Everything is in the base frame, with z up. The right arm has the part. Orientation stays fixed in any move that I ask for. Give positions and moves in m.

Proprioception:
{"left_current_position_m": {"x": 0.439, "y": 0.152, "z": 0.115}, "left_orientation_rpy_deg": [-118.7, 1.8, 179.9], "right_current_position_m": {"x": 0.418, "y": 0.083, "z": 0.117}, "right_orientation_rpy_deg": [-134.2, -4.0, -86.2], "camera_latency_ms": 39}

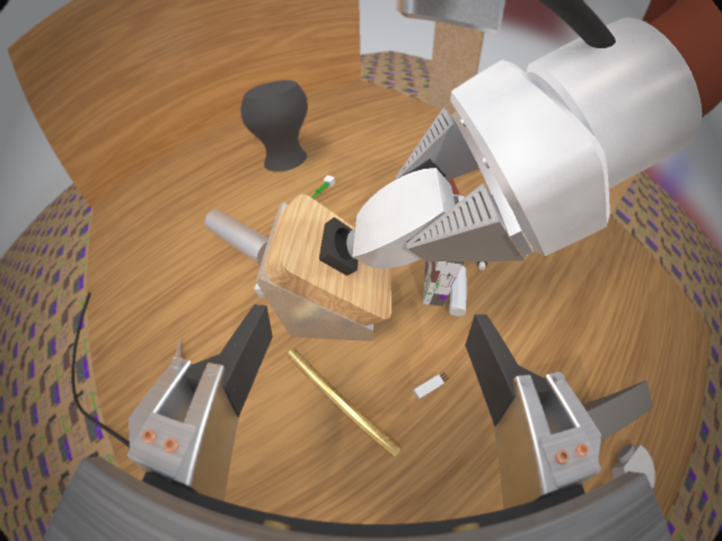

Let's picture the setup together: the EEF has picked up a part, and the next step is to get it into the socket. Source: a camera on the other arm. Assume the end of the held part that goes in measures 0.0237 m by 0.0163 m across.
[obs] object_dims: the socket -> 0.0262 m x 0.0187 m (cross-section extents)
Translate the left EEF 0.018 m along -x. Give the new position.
{"x": 0.421, "y": 0.152, "z": 0.115}
